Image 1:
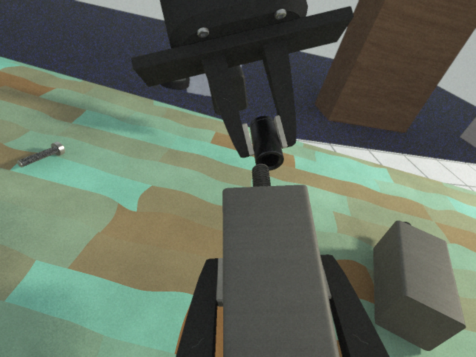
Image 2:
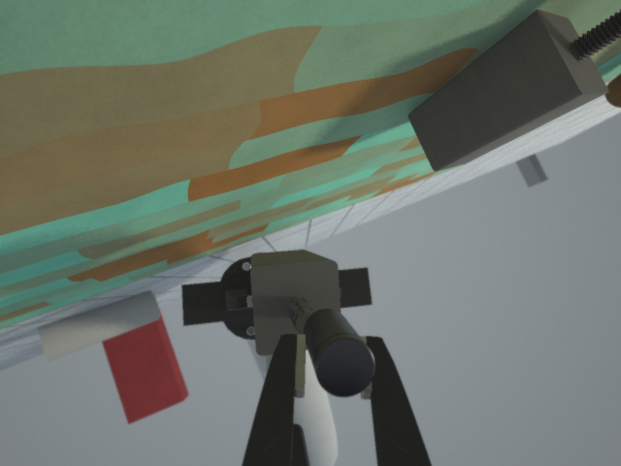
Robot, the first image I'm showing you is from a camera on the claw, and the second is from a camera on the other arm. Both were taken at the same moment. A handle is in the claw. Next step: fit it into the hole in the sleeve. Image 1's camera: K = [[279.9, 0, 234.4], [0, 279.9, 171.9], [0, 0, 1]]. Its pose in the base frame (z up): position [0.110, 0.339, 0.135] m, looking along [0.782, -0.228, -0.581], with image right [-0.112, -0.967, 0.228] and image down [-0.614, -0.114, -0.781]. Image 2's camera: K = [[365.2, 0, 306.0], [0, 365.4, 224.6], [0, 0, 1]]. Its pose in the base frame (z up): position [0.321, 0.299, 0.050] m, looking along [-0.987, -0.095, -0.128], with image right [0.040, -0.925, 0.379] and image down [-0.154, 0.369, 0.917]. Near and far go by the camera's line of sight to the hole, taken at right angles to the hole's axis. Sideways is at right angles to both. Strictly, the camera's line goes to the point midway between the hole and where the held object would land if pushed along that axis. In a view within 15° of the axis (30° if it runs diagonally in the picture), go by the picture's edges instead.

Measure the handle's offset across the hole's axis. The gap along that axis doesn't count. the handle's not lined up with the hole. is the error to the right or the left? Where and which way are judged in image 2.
to the left
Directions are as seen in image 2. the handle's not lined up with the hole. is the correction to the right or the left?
to the right
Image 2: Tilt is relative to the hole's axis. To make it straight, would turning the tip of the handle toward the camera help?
Yes
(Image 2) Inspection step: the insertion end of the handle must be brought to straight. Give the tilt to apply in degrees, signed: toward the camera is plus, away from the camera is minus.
2°
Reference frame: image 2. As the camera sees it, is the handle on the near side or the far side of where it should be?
the near side
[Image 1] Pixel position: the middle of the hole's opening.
[269, 161]
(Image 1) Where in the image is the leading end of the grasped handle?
[260, 169]
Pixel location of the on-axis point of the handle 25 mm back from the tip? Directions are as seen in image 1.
[264, 216]
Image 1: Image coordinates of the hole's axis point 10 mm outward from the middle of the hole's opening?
[273, 178]
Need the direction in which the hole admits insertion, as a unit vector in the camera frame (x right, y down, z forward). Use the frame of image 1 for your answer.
[-0.07, -0.75, 0.66]
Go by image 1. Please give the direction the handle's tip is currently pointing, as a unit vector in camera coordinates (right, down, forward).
[-0.01, -0.76, 0.65]
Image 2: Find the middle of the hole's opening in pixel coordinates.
[326, 331]
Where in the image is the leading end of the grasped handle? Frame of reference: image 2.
[308, 325]
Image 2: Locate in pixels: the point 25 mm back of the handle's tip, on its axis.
[296, 305]
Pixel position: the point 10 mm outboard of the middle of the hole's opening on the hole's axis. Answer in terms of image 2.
[321, 321]
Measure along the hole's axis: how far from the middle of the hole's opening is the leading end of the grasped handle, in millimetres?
3 mm
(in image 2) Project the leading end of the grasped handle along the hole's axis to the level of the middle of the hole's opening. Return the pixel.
[309, 328]
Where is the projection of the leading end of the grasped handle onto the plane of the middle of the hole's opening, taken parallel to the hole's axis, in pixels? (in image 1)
[259, 164]
